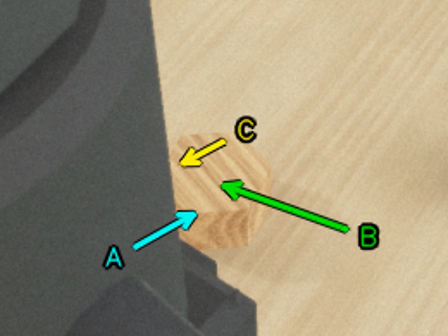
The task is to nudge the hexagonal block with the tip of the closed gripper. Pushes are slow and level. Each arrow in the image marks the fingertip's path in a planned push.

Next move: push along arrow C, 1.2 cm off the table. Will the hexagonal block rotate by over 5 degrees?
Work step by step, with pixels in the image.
The push goes from [223, 141] to [183, 163].
In the image, it goes mostly left.
The center of mass is at [214, 190]. Projected to the push's height, it's at [215, 195].
The push's line passes above the center of mass.
Pushing left, above the center of mass, turns it counterclockwise.
Answer: Yes
